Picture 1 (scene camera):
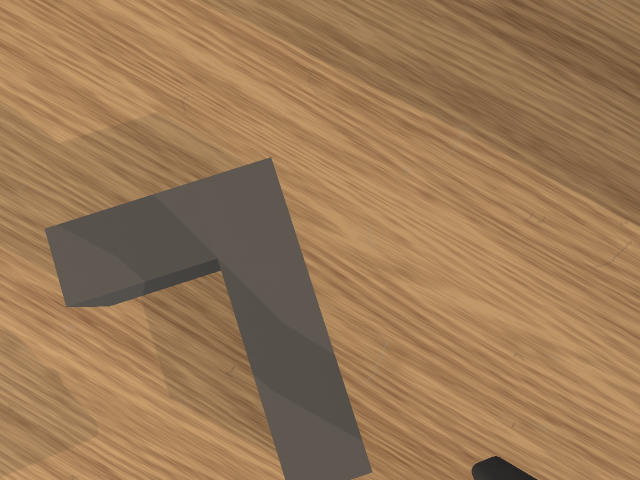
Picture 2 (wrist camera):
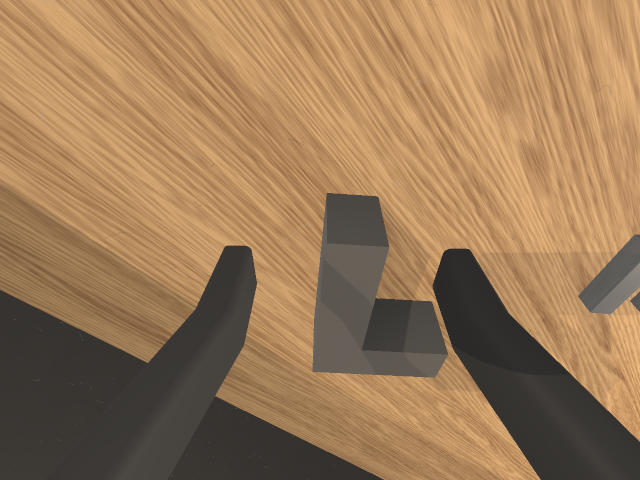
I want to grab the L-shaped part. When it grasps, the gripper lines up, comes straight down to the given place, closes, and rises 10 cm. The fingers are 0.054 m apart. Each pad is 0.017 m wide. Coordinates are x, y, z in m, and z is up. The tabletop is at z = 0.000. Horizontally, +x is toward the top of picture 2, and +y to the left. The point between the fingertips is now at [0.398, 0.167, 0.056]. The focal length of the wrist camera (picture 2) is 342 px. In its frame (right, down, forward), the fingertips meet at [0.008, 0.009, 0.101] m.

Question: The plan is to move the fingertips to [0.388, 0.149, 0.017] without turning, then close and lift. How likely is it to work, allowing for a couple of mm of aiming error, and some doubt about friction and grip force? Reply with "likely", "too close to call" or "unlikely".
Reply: likely
